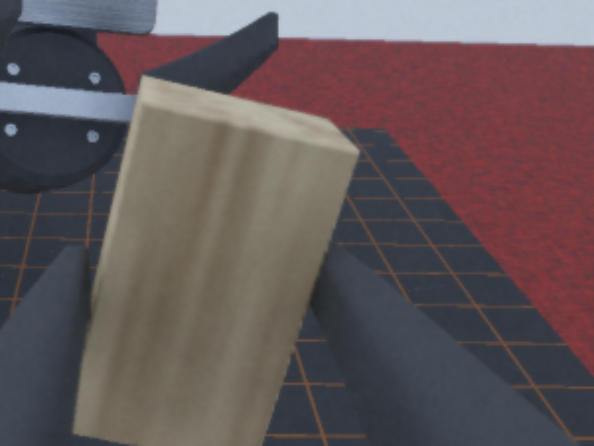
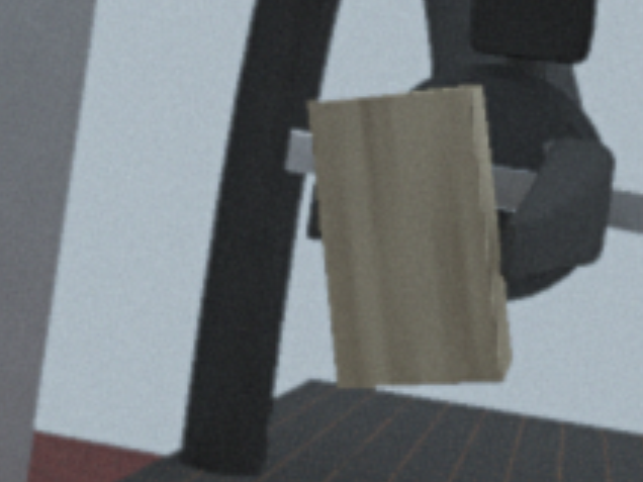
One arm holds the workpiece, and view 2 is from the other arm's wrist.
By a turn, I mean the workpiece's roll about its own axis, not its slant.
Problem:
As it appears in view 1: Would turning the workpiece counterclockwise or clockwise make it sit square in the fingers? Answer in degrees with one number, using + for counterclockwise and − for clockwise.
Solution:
15

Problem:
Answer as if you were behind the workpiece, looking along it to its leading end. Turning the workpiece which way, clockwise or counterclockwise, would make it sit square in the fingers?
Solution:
Counterclockwise

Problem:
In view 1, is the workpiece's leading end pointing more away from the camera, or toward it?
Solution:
Away
